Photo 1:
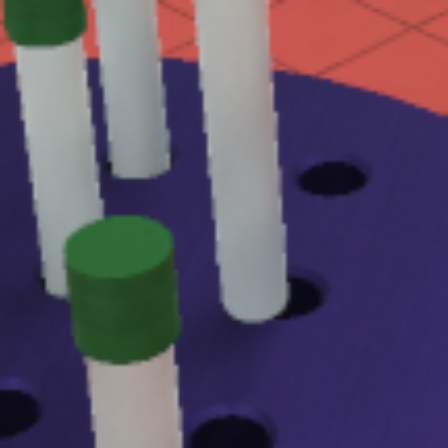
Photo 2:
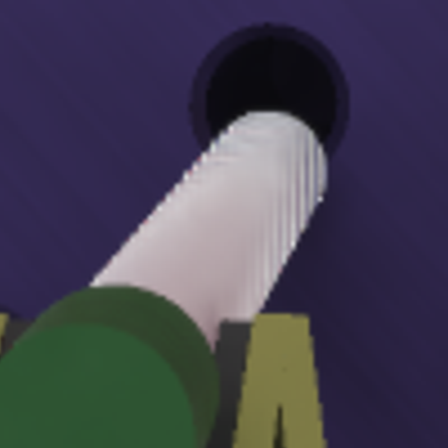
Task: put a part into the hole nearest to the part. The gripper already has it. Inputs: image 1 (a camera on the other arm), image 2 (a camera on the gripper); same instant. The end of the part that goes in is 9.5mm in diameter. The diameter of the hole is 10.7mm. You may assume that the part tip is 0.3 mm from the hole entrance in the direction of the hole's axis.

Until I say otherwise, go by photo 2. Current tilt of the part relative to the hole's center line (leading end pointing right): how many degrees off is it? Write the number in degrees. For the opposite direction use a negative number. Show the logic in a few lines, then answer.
Leading end at [268, 170]
50 mm back along its center line: [190, 282]
If it were straight, that would be at [166, 256]
The difference has a component of 24.3 px right
At about 15.51 px/mm, that's 24.3 / 15.51 = 1.6 mm
Its back end leans asin(1.6 / 50) = 2° that way, so its leading end points left
=> -2
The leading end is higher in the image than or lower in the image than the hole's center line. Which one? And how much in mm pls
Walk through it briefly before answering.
Leading end at [268, 170], hole at [269, 105]
Gap along the axis ≈ 0.3 mm
Pushed straight in, it lands at [268, 169]
Its miss has a component of 64.5 px down in the image
Scale that way ≈ 12.71 px/mm
Offset = 64.5 / 12.71 = 5.1 mm
=> Lower, 5.1 mm
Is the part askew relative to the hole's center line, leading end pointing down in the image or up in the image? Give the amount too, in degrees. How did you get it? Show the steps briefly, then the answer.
Leading end at [268, 170]
50 mm back along its center line: [190, 282]
If it were straight, that would be at [166, 256]
The difference has a component of 26.4 px down in the image
At about 15.97 px/mm, that's 26.4 / 15.97 = 1.7 mm
Its back end leans asin(1.7 / 50) = 2° that way, so its leading end points up in the image
=> Up, 2°
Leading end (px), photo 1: [255, 302]
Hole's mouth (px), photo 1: [285, 291]
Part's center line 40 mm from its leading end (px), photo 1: [236, 68]
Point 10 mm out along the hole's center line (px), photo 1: [281, 235]
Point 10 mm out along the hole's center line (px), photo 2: [252, 116]
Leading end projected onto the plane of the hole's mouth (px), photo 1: [255, 304]
